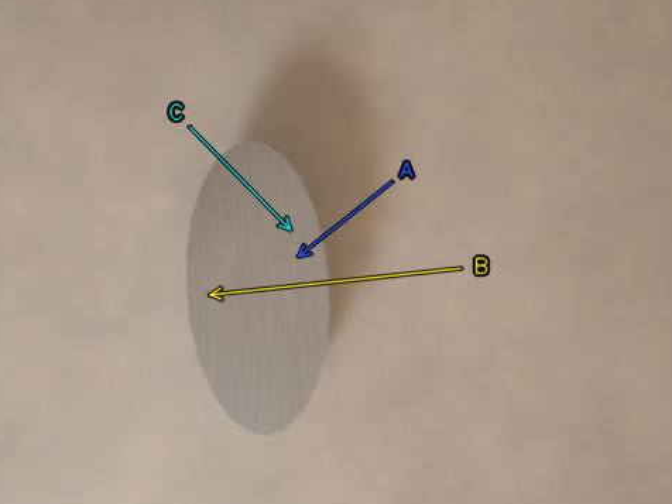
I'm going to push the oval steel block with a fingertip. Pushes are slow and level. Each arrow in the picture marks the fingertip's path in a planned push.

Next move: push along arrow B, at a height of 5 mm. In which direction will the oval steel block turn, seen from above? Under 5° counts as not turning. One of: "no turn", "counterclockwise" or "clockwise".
clockwise
